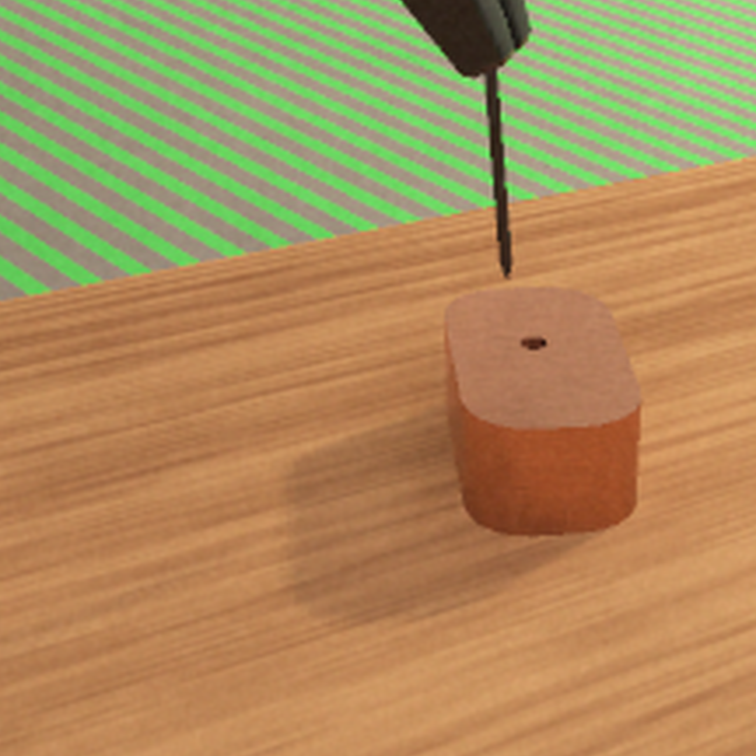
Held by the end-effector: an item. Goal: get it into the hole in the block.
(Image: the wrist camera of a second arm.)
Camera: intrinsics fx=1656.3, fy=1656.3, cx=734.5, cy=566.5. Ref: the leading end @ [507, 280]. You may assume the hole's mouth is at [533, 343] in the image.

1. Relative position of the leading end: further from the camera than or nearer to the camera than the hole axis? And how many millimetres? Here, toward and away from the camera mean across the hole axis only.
Further, 2 mm

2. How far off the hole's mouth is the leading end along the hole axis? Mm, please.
10 mm

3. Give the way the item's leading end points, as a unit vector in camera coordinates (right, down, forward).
[-0.01, 0.79, 0.62]

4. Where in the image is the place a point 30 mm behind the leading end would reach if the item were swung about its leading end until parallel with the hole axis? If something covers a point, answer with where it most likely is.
[506, 105]

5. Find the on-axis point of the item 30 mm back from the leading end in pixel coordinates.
[493, 108]

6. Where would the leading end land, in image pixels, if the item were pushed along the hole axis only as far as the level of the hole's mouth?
[507, 336]

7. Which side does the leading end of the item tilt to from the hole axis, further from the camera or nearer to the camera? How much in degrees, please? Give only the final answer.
Further, 3°

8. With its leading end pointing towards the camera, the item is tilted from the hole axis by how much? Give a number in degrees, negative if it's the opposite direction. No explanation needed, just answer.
-3

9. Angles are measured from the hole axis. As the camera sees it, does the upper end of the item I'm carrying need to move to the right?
Yes

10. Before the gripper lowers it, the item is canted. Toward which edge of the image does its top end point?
Left

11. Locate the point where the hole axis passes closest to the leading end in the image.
[533, 286]
